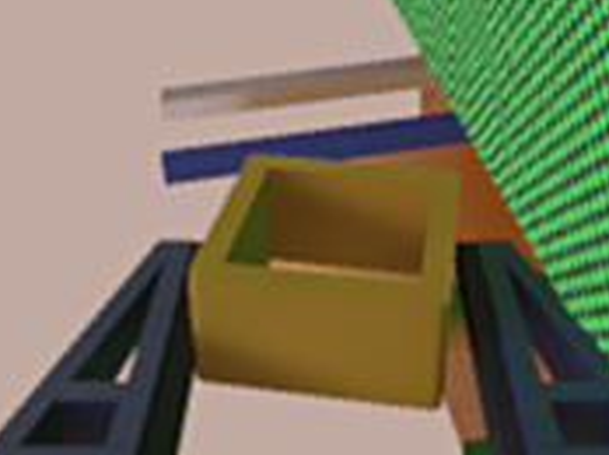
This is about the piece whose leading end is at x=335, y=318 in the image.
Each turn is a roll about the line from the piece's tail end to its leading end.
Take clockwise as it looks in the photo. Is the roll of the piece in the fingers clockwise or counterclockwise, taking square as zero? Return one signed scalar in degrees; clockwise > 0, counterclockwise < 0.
9.4
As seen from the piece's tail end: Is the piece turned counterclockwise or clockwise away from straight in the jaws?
Clockwise
